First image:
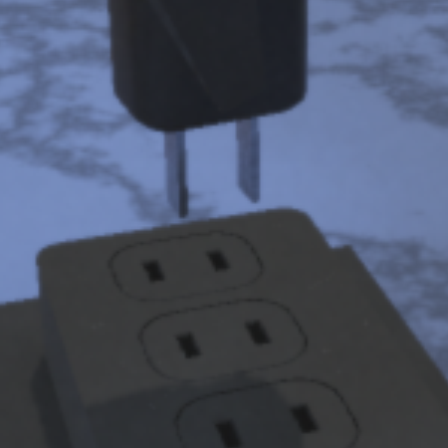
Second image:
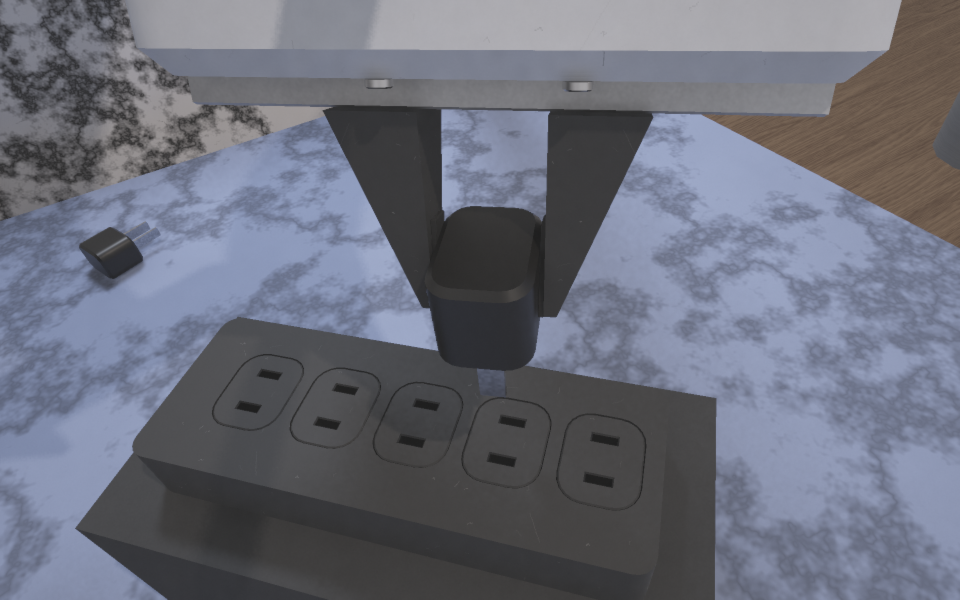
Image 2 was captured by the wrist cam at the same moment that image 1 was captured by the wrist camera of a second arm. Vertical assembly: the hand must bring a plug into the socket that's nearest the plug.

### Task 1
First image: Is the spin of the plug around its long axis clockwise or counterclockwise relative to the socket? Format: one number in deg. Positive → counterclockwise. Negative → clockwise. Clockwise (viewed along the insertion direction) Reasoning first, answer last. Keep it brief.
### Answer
Across its lower end, its midline runs from (173, 211) to (252, 194)
Matched to the socket, that would run from (172, 209) to (254, 196)
So it's rolled about 6° counterclockwise
Answer: 6
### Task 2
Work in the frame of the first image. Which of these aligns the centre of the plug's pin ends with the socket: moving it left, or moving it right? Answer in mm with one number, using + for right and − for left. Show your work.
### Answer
Lower end at (213, 202), socket at (223, 338)
Gap along the axis ≈ 28.2 mm
Pushed straight in, it lands at (218, 344)
Its miss has a component of 5.2 px left
Scale that way ≈ 5.69 px/mm
Offset = 5.2 / 5.69 = 0.9 mm
Answer: 0.9
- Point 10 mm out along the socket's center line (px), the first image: (221, 290)
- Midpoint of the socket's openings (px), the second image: (507, 439)
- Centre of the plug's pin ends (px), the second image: (497, 374)
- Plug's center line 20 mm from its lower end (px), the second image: (492, 319)
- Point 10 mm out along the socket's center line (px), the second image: (505, 420)
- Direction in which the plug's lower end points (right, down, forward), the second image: [0.06, 0.70, 0.71]
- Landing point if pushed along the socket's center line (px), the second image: (503, 434)
